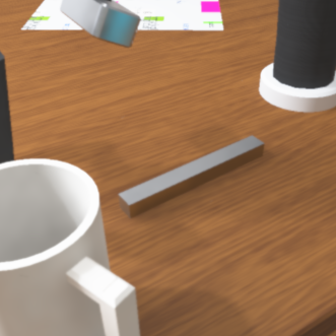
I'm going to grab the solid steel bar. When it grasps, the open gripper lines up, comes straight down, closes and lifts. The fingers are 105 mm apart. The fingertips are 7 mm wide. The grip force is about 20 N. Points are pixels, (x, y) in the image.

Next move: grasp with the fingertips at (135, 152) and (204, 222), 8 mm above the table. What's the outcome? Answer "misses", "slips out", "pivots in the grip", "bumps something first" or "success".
success
